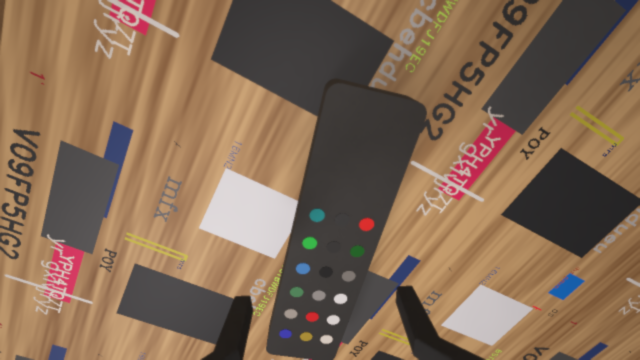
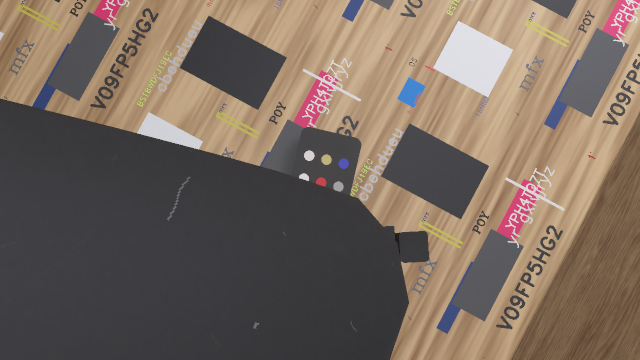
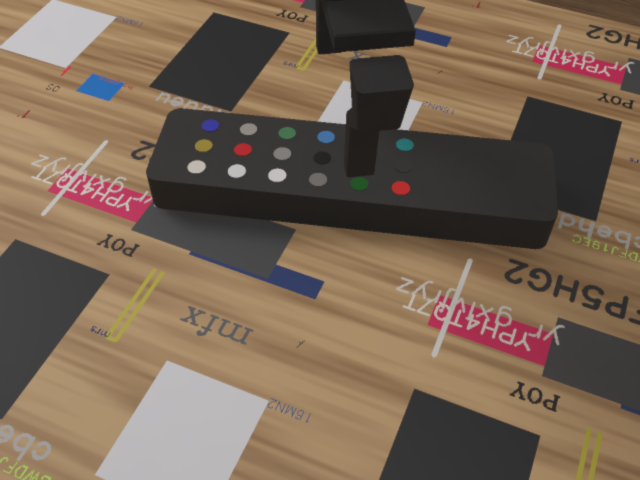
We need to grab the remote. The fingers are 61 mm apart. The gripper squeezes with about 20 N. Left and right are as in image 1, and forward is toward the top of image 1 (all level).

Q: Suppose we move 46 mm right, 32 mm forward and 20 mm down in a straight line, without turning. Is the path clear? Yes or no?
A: Yes
